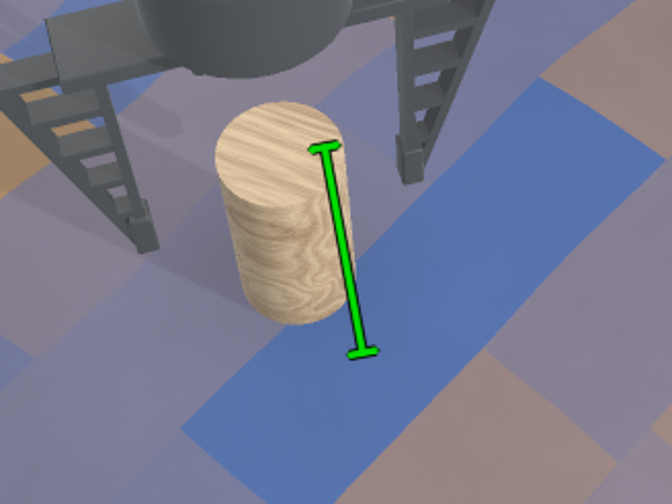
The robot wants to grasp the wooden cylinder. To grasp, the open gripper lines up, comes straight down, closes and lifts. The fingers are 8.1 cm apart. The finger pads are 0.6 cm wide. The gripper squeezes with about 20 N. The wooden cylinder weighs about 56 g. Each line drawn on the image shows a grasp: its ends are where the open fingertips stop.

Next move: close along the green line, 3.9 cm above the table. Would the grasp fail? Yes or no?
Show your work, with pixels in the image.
Open fingertips: [324, 147] and [362, 352]
Way in: clear.
The fingers overlap it by 3.5 cm from their tips.
They only catch its edge, so the first finger pushes it aside.
Answer: Yes
